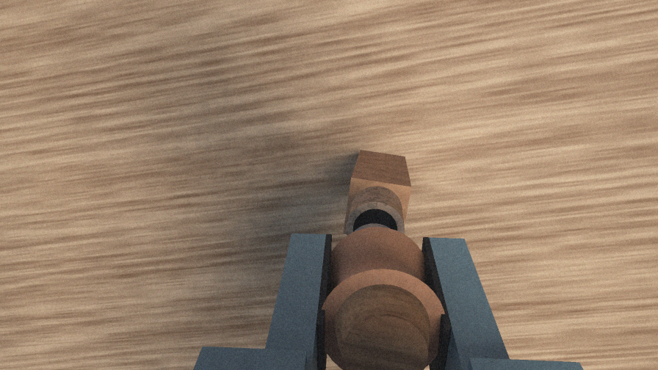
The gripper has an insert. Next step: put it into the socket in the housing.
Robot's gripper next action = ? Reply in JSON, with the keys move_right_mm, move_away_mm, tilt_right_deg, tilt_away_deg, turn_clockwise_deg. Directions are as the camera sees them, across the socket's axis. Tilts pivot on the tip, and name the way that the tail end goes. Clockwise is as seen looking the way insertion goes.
{"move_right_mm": 0.1, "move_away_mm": 5.8, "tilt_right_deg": -4, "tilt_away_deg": -1, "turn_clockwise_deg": 0}
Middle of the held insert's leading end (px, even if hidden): (373, 247)
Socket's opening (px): (375, 230)
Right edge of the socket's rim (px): (397, 231)
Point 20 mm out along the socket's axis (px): (373, 250)
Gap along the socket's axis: 32.6 mm
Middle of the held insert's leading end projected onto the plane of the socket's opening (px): (375, 215)
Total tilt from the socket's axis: 4.0°
